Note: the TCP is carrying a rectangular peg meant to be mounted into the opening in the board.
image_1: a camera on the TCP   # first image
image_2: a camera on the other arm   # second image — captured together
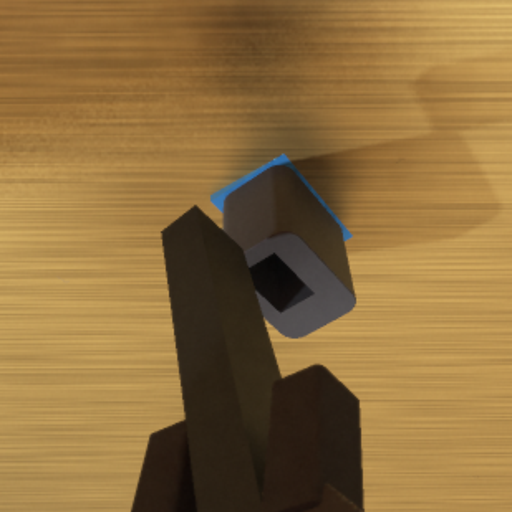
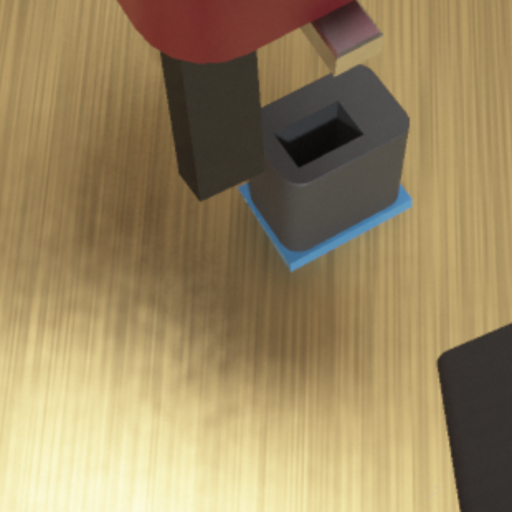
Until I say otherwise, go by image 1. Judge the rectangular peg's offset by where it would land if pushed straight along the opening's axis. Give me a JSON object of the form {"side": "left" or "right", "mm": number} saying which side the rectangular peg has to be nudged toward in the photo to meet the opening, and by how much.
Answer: {"side": "right", "mm": 19.8}
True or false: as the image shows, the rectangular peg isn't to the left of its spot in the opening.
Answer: False
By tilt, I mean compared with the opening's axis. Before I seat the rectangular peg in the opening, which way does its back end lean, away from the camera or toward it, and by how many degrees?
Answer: Toward the camera, by 3.4 degrees.
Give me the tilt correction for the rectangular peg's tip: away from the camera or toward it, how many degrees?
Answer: Toward the camera, 3.4°
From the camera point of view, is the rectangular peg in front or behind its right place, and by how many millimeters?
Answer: In front, 21.9 mm
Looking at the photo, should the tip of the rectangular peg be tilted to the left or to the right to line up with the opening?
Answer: To the right.
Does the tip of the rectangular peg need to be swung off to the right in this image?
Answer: Yes.
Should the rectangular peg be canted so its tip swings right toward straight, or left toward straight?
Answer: Right
